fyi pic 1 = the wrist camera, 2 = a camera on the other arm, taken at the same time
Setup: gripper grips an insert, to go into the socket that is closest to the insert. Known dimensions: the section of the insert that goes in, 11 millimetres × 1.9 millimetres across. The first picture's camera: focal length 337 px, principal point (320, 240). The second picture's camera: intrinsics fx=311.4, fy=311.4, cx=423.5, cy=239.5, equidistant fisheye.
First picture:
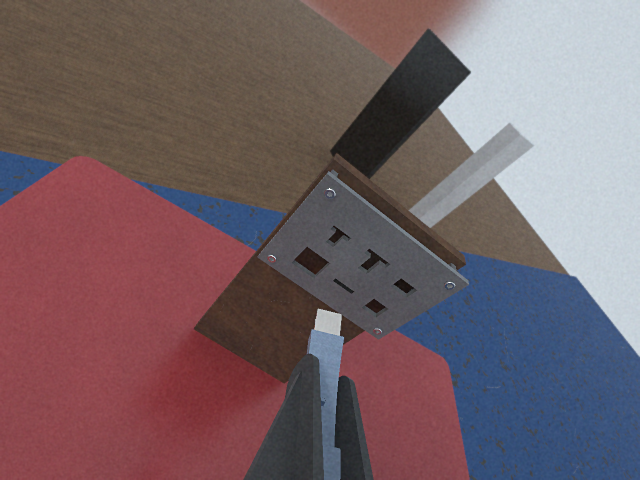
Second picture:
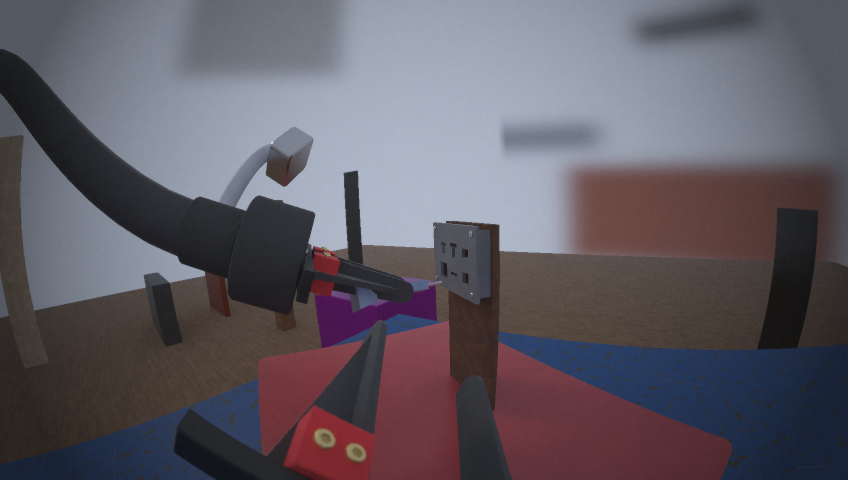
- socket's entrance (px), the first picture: (343, 286)
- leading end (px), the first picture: (329, 312)
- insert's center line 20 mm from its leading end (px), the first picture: (324, 352)
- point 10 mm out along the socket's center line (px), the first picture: (340, 301)
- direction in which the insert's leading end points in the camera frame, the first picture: [0.13, -0.63, 0.76]
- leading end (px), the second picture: (438, 283)
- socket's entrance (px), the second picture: (454, 273)
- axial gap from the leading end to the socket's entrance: 13.5 mm
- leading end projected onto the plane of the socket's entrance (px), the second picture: (453, 280)
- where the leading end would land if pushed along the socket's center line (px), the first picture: (334, 291)

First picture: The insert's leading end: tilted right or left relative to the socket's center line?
left

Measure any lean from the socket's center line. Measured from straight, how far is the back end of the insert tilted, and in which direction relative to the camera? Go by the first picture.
3°, away from the camera

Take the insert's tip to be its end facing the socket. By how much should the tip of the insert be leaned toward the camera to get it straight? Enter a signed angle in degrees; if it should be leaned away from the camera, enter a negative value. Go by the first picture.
-3°

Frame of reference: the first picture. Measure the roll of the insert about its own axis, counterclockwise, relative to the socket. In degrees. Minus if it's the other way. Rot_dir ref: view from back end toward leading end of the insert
23

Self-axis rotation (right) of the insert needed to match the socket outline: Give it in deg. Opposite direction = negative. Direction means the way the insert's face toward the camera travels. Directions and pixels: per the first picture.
23

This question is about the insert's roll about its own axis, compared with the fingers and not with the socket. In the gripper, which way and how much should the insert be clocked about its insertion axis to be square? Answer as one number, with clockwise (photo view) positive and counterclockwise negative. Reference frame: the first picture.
23°

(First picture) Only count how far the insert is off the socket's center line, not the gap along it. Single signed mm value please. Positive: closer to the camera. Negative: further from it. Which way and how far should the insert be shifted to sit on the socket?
4.9

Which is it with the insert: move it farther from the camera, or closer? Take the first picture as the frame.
Move it closer to the camera, 4.9 mm.
